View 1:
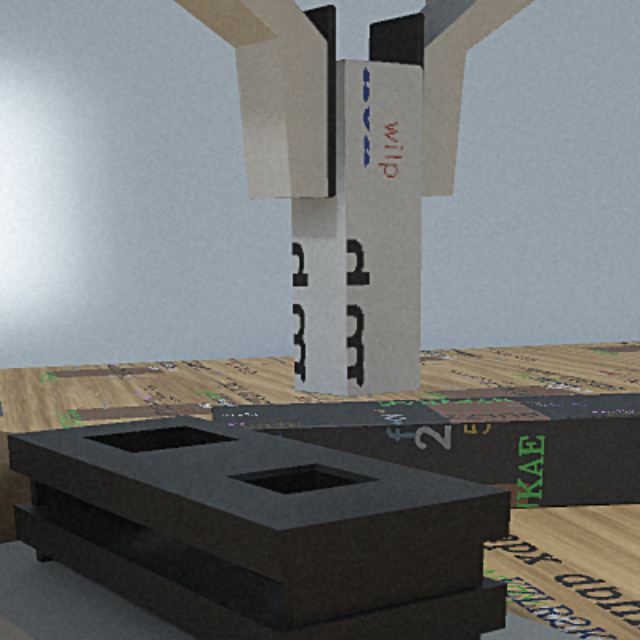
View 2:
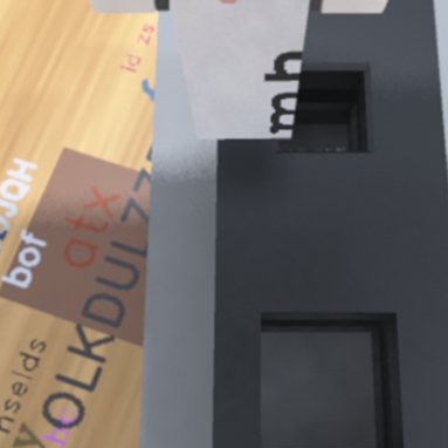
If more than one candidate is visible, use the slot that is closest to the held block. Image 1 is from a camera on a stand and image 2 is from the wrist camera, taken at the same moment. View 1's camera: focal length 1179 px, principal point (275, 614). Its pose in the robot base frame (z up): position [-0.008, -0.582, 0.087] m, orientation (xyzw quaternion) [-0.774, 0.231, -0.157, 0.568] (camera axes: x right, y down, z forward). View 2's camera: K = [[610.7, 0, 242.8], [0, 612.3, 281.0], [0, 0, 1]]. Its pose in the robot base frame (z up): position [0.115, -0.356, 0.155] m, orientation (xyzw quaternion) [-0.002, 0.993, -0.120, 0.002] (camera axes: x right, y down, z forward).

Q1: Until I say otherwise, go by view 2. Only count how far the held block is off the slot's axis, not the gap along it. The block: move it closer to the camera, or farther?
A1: Farther
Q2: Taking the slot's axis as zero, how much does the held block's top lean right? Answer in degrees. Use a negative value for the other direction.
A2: 0
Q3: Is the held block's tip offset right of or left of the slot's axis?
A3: left
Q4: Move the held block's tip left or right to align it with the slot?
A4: right
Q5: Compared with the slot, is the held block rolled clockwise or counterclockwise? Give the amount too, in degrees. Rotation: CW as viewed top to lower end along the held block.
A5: 1 degree counterclockwise
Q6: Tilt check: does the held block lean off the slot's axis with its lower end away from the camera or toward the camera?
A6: away
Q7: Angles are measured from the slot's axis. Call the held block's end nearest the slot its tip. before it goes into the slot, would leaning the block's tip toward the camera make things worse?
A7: no
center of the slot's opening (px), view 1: (302, 478)
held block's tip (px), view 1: (356, 390)
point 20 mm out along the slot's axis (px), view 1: (300, 357)
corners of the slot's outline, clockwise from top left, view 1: (232, 476), (315, 464), (373, 479), (287, 492)
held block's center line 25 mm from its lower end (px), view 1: (355, 242)
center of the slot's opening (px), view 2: (322, 107)
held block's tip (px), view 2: (243, 96)
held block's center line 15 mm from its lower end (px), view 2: (242, 44)
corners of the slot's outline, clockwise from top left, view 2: (277, 67), (365, 67), (369, 148), (278, 147)
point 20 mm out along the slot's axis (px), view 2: (337, 43)
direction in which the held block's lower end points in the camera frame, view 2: [0.02, 0.21, 0.98]
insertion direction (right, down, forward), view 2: [0.00, 0.24, 0.97]
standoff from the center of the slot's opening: 13 mm
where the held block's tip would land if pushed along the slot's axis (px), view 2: (243, 131)
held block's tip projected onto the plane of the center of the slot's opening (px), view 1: (356, 463)
